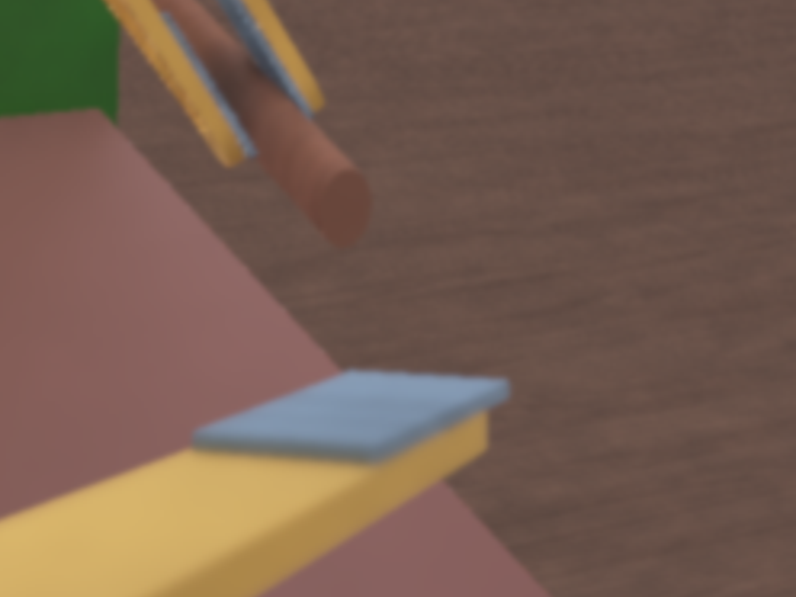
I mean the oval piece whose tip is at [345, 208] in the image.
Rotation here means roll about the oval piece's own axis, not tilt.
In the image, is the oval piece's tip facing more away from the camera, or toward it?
toward
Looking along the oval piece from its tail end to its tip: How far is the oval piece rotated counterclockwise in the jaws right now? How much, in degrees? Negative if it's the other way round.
+17
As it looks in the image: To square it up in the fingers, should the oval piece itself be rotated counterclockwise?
yes
